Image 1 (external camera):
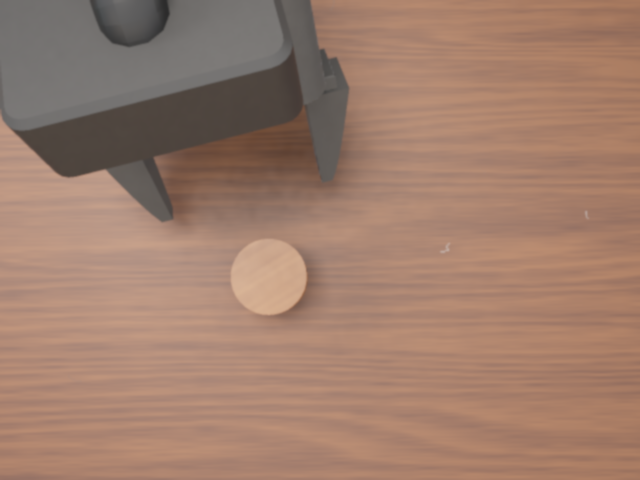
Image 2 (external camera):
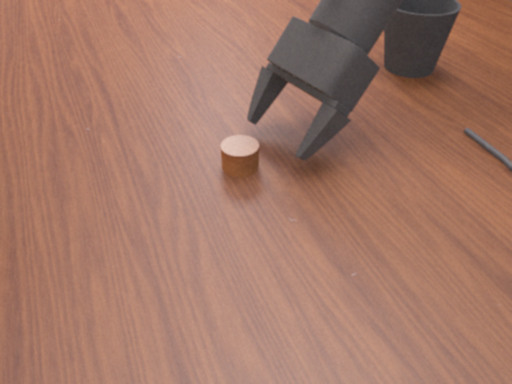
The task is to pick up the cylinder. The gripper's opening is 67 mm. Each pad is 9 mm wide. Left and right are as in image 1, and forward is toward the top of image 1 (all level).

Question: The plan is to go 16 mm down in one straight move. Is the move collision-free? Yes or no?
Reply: No
